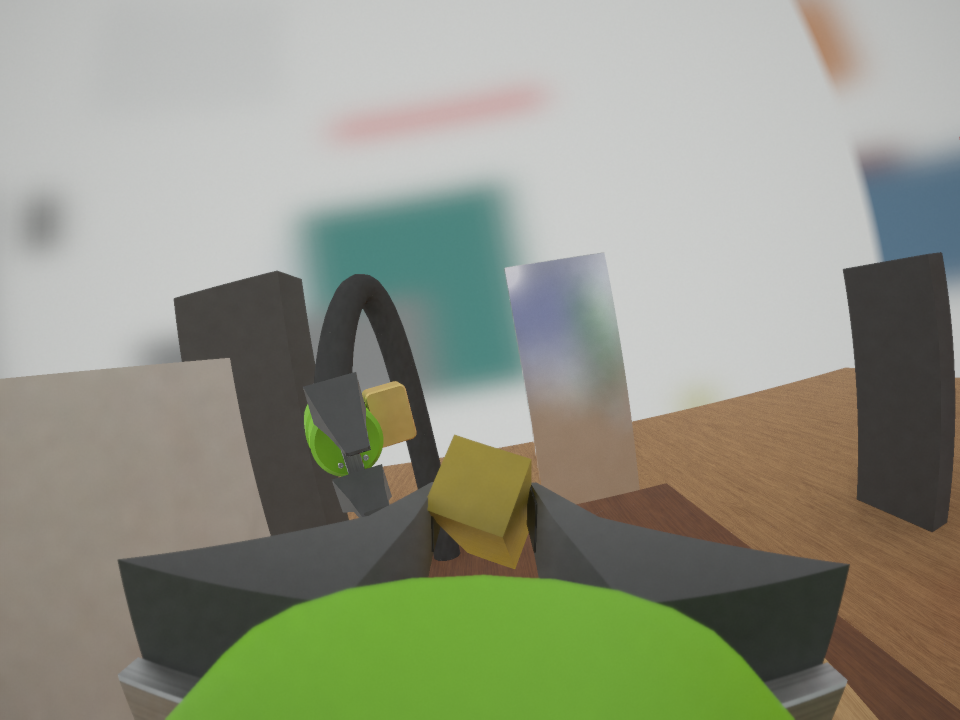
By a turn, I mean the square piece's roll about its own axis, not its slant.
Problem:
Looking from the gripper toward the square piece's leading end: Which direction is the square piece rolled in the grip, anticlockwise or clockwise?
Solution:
clockwise
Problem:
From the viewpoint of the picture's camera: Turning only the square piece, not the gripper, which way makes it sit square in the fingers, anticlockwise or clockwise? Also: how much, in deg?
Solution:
anticlockwise, 20 degrees
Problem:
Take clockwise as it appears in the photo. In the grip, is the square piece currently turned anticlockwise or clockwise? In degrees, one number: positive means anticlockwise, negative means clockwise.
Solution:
-20
